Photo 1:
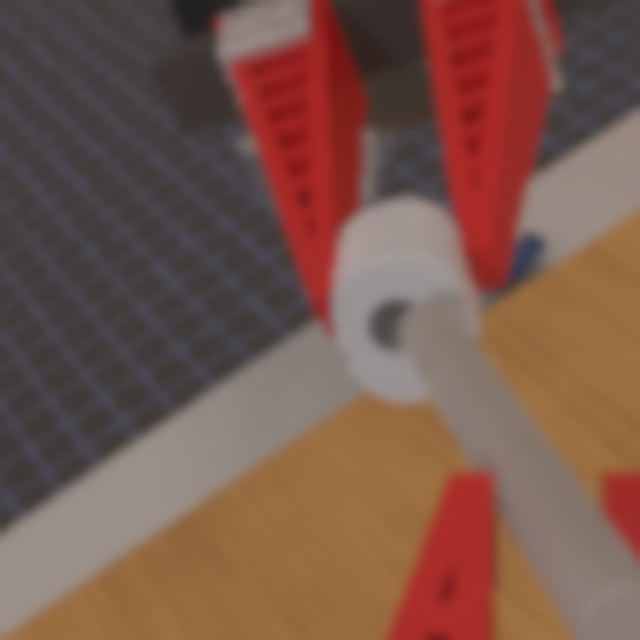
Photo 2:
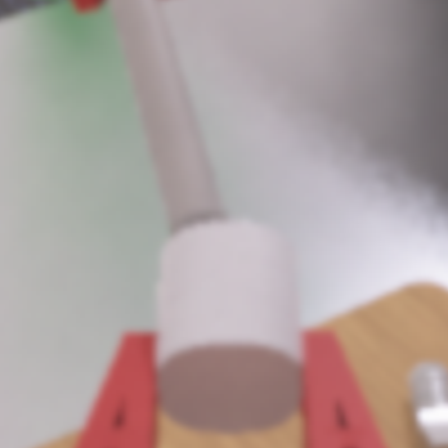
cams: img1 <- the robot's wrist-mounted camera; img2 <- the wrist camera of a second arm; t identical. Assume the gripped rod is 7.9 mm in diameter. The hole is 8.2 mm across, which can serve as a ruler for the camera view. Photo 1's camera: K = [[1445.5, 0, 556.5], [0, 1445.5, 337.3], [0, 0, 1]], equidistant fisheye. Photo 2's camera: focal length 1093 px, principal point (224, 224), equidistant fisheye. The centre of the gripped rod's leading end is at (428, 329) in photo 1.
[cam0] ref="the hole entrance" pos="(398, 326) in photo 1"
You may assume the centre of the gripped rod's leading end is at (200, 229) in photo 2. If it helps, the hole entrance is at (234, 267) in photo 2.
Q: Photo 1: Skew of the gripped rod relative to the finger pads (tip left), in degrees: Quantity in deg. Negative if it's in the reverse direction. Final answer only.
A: +16
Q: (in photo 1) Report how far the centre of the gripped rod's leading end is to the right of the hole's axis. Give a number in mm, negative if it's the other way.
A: +3.9
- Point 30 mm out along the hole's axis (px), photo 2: (232, 107)
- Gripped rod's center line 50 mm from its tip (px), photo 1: (533, 489)
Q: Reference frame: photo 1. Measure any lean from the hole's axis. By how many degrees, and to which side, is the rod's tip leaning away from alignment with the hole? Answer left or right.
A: 11 degrees, left
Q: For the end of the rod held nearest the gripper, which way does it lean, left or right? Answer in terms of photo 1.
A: right
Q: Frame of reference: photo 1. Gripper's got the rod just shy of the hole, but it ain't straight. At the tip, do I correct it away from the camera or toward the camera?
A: Toward
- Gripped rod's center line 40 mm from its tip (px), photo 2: (141, 22)
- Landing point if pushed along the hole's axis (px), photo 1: (428, 309)
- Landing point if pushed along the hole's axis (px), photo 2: (199, 262)
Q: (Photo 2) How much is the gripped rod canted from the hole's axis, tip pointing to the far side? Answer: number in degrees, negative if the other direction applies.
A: +6
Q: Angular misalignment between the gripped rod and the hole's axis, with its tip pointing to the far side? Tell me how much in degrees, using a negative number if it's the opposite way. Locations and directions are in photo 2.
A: +6
